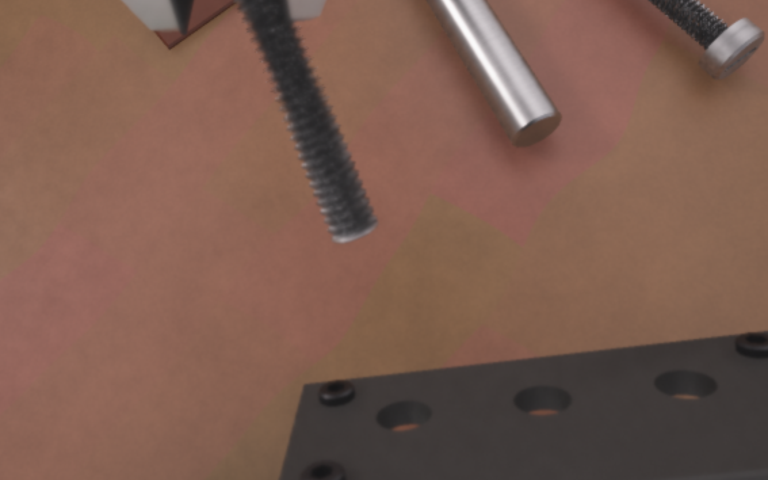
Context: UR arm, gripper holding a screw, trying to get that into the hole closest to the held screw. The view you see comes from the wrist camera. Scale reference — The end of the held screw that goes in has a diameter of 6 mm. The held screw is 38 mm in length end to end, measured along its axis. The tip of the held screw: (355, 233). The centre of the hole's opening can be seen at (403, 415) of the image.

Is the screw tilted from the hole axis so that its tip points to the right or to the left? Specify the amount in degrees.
13° right
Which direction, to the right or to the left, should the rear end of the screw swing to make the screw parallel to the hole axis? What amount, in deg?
13° right
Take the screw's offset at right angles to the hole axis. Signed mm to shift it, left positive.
-2.4 mm
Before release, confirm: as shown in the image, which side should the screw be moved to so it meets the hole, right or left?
Right
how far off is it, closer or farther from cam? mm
closer, 2.6 mm
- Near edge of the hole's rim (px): (406, 429)
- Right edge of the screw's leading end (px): (379, 223)
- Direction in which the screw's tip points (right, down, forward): [0.36, 0.91, 0.23]
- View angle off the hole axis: 60°
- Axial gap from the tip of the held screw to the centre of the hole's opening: 25.2 mm
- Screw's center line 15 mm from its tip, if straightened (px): (335, 102)
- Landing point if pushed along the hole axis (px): (386, 428)
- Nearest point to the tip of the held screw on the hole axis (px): (375, 224)
